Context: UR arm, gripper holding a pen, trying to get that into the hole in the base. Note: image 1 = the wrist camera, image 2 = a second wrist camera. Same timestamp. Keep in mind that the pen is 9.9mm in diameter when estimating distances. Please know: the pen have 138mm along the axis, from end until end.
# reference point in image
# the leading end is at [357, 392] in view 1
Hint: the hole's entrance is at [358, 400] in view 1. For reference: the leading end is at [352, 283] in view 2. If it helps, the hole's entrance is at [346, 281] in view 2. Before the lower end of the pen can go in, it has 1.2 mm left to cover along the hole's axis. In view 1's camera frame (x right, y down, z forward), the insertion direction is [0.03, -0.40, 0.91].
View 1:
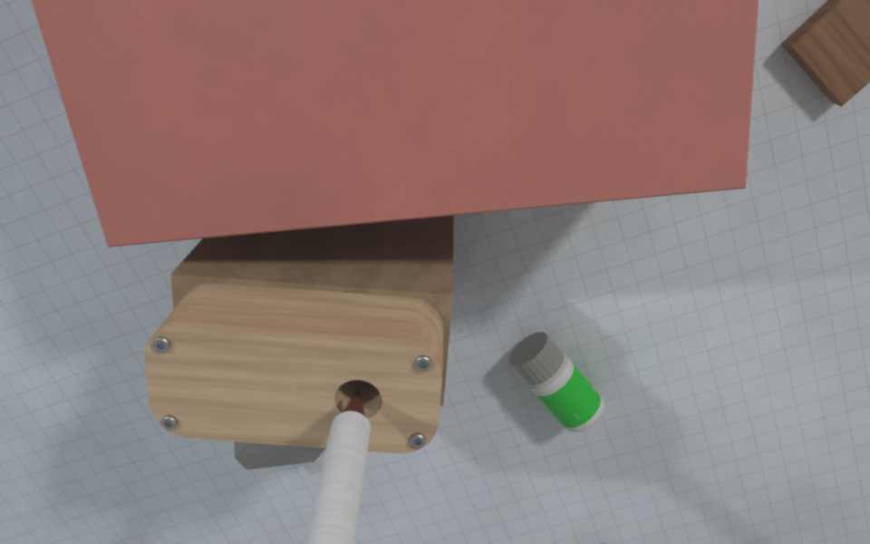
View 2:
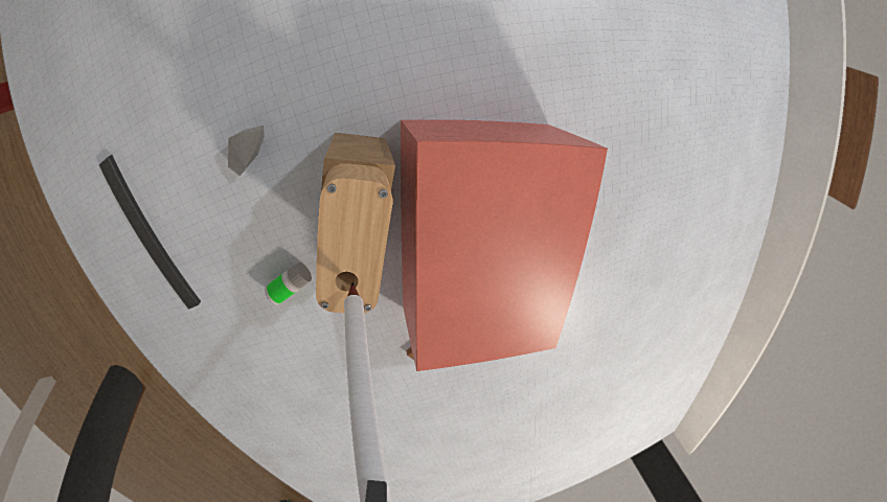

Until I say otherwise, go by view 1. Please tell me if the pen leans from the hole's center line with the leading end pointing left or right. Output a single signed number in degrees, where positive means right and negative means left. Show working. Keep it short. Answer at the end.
Leading end at [357, 392]
50 mm back along its center line: [334, 518]
If it were straight, that would be at [328, 523]
The difference has a component of 4.3 px right
At about 4.74 px/mm, that's 4.3 / 4.74 = 0.9 mm
Its tail end leans asin(0.9 / 50) = 1° that way, so its leading end points left
=> -1
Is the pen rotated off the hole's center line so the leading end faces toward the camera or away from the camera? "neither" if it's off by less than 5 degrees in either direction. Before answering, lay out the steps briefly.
If it were straight, the pen would be seen about 34° from end-on
It's seen about 32° from end-on
Its tail end leans 34 - 32 = 2° toward the camera, so its leading end points away from the camera
=> neither
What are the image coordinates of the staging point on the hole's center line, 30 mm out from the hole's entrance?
[342, 470]
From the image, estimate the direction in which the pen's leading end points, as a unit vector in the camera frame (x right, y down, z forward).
[0.00, -0.38, 0.93]
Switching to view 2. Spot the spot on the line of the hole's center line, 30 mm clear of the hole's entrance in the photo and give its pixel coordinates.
[346, 316]
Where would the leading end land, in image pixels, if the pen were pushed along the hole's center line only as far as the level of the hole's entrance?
[352, 281]
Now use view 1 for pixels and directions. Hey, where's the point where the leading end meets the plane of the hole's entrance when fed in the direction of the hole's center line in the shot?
[358, 389]
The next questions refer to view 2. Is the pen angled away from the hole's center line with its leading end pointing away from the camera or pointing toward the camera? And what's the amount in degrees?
Toward, 1 degree
